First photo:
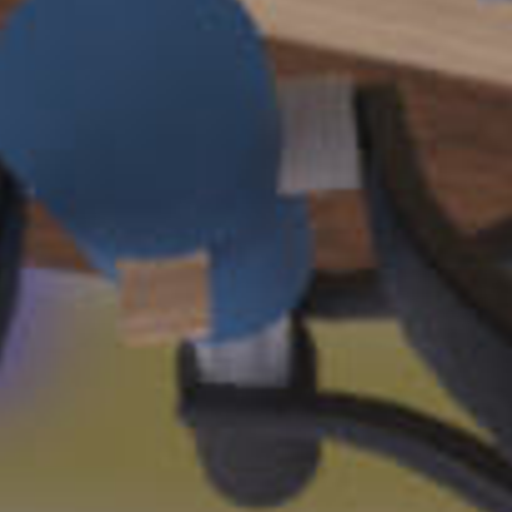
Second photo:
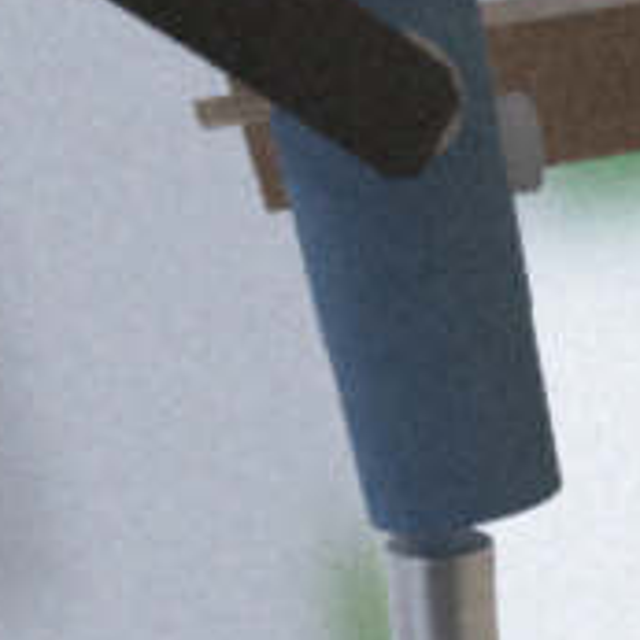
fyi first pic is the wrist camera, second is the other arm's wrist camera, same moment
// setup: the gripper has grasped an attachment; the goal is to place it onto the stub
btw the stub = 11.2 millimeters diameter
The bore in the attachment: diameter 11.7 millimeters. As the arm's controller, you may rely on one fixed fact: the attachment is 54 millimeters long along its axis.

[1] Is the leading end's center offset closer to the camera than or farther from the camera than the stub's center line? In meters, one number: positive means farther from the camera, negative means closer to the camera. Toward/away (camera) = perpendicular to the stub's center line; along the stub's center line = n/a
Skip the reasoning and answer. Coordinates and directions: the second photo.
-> +0.0018

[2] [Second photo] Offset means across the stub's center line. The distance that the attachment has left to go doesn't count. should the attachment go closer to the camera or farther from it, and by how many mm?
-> closer to the camera, 1.8 mm

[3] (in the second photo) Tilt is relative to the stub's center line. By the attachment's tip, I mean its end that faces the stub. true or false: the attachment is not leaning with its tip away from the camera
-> true

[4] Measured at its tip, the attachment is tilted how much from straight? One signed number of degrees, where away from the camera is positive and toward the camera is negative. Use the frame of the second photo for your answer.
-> -3°

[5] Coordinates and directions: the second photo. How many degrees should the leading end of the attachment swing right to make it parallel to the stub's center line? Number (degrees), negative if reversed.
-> -8

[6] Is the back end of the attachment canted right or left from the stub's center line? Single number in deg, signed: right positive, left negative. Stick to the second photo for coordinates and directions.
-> -8
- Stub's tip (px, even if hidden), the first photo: [234, 287]
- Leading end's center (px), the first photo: [218, 249]
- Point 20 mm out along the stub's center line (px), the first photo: [222, 215]
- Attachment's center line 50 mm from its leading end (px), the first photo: [136, 100]
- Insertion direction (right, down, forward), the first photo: [-0.03, 0.47, 0.88]
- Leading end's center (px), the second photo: [466, 504]
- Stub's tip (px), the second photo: [439, 542]
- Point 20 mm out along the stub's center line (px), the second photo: [426, 343]
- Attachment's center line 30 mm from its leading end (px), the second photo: [402, 199]
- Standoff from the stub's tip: 0.0033 m
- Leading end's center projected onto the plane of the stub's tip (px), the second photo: [468, 535]
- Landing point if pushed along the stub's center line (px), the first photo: [220, 260]
